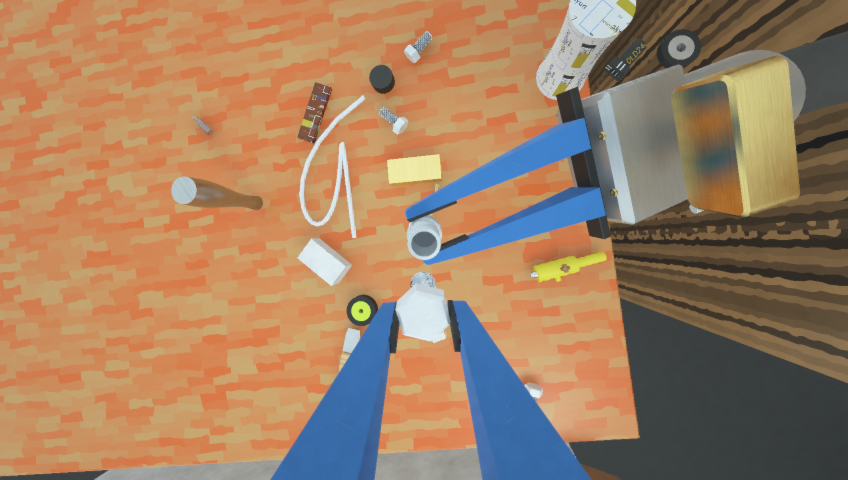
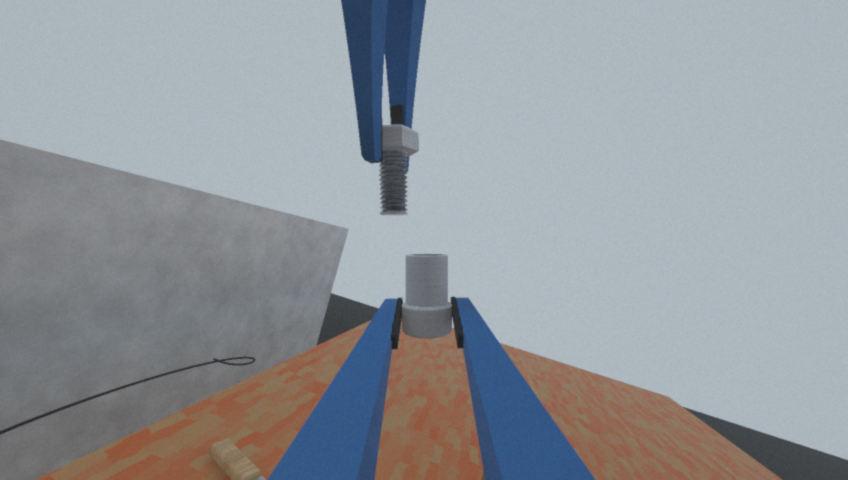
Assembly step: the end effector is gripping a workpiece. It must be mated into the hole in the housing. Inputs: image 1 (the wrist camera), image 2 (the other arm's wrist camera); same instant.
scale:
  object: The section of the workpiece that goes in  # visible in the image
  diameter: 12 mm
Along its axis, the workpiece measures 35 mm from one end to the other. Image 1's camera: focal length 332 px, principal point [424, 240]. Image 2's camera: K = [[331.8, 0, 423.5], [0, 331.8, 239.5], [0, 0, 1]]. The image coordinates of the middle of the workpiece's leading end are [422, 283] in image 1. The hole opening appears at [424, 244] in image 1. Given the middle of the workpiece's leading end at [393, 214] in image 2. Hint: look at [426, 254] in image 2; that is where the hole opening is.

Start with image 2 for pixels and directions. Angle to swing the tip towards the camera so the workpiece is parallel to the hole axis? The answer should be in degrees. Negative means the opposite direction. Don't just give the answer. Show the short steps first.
If it were straight, the workpiece would be seen about 94° from end-on
It's seen about 94° from end-on
Its tail end leans 94 - 94 = 0°
Answer: 0

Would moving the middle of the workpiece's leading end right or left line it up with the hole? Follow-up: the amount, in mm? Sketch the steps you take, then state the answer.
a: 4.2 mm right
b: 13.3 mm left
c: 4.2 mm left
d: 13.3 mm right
Tip at [393, 214], hole at [426, 254]
Gap along the axis ≈ 16.4 mm
Pushed straight in, it lands at [394, 254]
Its miss has a component of 32.6 px left
Scale that way ≈ 2.45 px/mm
Offset = 32.6 / 2.45 = 13.3 mm
Answer: d

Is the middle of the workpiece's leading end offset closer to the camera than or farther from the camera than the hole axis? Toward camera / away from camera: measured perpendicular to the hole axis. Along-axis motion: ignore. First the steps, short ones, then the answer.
Image 2: tip at [393, 214], hole at [426, 254]
Image 1: tip at [422, 283], hole at [424, 244]
Let g be the gap along the axis, d the offset away from image 2's camera, and s the offset to the right in image 2
s ≈ -13.3 mm
In image 2 it looks 16.6 mm out along the axis: 1.0 g + 0.05 d = 16.6
In image 1 it looks -0.3 mm across the axis (right is positive): -0.92 d - 0.4 s = -0.3
Solving: g = 16.3 mm, d = 6.1 mm
Answer: Farther
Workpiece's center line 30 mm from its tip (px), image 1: [423, 312]
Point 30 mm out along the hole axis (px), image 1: [423, 262]
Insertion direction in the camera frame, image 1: [0.01, -0.25, 0.97]
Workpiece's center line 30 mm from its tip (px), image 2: [392, 142]
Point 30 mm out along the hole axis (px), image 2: [426, 179]
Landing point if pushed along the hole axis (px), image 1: [423, 271]
